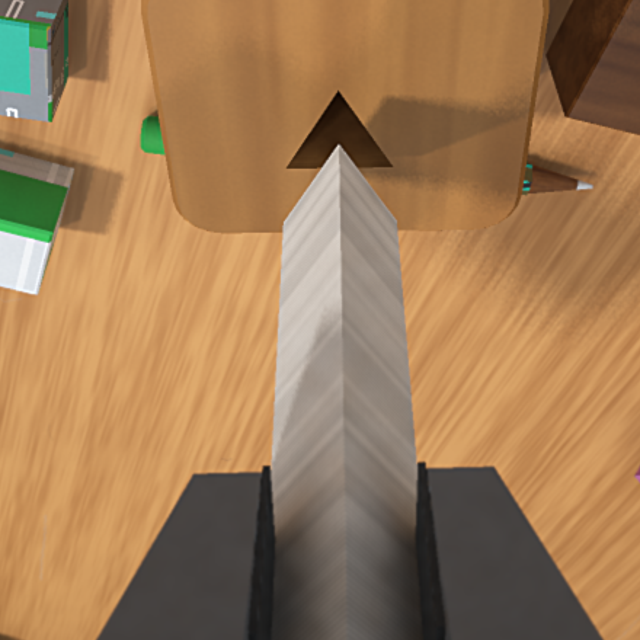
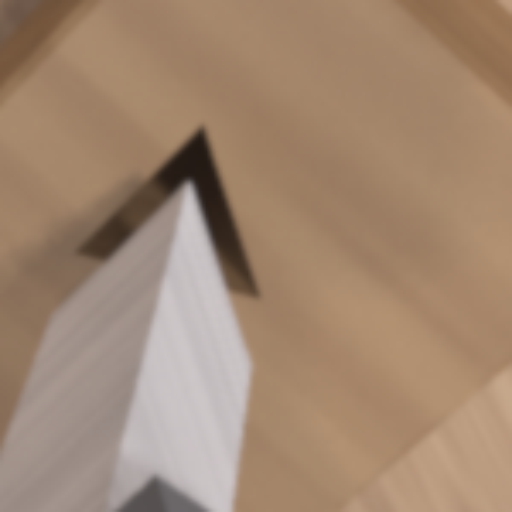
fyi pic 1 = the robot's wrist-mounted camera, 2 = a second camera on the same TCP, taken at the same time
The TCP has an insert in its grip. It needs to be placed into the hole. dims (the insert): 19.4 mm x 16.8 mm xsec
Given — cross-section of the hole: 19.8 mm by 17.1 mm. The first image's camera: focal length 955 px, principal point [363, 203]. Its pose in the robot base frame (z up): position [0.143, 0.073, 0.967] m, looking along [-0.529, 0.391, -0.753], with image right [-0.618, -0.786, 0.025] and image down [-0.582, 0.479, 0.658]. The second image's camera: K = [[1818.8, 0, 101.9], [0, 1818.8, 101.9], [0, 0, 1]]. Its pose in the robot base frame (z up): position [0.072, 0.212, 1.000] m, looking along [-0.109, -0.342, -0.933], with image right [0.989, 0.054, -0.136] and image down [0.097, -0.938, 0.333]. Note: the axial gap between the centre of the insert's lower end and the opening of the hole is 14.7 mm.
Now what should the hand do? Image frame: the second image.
It's lined up and straight, so push it straight in.
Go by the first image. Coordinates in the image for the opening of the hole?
[339, 143]
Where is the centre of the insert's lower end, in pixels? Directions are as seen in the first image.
[339, 197]
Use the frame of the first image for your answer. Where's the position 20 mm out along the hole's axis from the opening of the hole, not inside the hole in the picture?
[340, 218]
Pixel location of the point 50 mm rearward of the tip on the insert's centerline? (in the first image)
[344, 453]
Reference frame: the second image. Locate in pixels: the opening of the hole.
[178, 226]
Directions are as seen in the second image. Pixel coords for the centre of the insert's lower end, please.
[163, 288]
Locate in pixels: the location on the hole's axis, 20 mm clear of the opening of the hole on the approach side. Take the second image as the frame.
[157, 313]
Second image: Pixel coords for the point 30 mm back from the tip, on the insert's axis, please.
[121, 454]
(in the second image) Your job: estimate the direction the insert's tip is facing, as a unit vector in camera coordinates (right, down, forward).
[0.14, -0.33, 0.93]
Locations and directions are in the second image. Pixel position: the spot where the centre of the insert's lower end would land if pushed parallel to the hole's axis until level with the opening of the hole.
[178, 226]
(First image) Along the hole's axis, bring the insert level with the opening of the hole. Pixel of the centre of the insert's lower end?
[339, 143]
